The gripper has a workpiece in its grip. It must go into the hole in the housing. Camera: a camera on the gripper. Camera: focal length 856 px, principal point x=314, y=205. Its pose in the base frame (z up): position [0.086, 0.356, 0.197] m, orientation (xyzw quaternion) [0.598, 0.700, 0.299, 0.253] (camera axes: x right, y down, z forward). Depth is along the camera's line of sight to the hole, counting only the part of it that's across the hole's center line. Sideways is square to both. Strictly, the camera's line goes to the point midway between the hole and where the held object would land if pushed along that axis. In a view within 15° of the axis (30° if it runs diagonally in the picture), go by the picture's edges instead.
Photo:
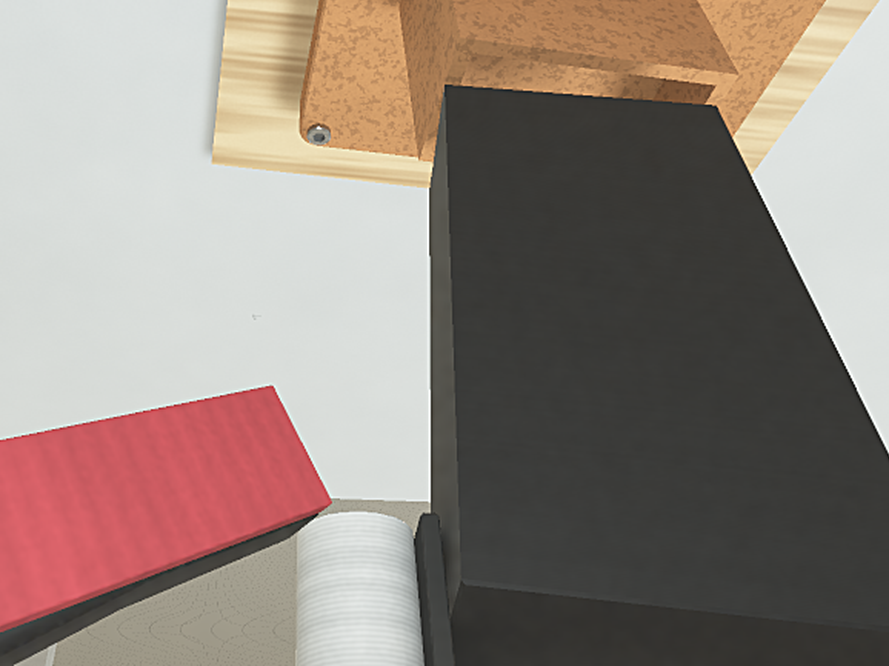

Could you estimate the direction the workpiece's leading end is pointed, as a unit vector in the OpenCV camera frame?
[0.10, -0.62, 0.77]
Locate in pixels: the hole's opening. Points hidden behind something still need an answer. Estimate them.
x=571, y=119
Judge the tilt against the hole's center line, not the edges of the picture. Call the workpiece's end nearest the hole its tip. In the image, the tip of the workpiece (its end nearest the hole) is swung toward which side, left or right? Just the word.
right
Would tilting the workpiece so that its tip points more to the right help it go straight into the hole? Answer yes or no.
no
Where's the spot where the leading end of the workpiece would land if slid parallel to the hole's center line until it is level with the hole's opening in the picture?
x=552, y=110
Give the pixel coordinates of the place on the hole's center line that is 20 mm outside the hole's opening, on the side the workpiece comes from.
x=596, y=194
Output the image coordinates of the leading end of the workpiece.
x=564, y=149
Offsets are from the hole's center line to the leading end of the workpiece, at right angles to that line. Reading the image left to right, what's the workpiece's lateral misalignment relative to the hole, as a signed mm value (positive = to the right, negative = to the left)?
-2.8 mm
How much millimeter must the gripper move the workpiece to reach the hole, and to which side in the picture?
2.8 mm to the right
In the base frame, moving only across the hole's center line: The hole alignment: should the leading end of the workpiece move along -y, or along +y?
+y
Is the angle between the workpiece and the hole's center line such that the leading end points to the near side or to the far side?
Far side
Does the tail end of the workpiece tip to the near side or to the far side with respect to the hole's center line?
Near side
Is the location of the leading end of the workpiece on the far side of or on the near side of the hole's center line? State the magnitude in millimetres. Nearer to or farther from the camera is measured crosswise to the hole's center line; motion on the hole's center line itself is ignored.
Near side, 3.7 mm
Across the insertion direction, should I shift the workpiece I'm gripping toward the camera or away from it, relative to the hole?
I should shift it away from the camera.
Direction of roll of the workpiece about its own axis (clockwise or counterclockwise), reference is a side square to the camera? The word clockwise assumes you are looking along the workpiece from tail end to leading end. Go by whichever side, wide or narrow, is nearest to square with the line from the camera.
Clockwise
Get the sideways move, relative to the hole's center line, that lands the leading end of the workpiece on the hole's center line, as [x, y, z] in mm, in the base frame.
[1.5, 4.3, 0.0]
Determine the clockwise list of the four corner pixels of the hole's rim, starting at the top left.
x=471, y=53, x=716, y=85, x=658, y=177, x=436, y=151
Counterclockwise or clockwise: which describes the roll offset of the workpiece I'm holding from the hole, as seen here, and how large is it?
Counterclockwise, 7.7°.
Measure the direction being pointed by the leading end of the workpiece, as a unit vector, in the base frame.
[0.11, 0.12, -0.99]
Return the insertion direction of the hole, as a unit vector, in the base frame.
[0.00, 0.00, -1.00]
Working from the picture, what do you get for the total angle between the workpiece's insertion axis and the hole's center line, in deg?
9.4°
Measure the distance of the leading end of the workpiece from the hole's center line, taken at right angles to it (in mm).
4.6 mm
